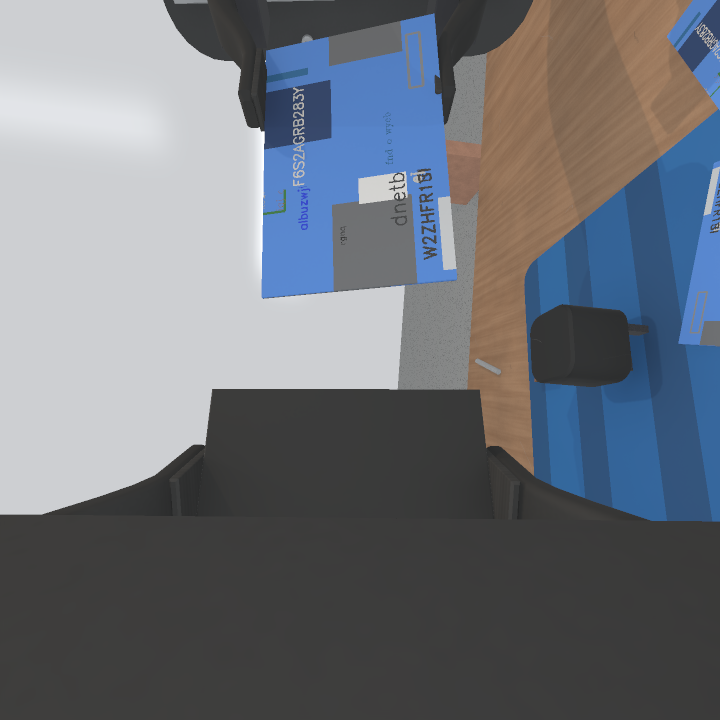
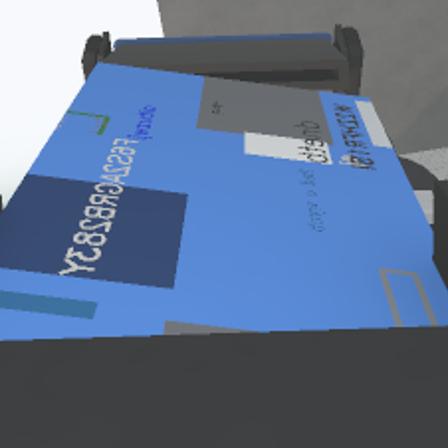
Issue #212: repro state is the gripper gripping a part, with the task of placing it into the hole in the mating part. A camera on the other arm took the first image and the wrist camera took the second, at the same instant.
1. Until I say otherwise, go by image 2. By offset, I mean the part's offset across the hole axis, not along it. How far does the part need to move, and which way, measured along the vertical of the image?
5.3 mm toward the bottom
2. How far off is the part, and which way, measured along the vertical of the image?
5.3 mm toward the top
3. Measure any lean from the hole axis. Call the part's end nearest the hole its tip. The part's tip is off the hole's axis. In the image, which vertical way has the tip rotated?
Up
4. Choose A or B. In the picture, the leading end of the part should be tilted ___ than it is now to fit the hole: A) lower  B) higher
A
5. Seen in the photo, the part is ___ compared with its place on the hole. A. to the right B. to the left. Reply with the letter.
A
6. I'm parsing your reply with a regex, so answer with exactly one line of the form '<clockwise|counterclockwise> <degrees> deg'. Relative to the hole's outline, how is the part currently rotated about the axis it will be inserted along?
clockwise 9 deg
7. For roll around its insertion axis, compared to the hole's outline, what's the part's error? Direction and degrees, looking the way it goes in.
Clockwise 9°
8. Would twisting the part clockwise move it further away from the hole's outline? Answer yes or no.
Yes
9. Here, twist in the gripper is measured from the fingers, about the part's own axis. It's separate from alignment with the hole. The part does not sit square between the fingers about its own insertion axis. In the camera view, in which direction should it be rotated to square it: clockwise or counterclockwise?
Counterclockwise
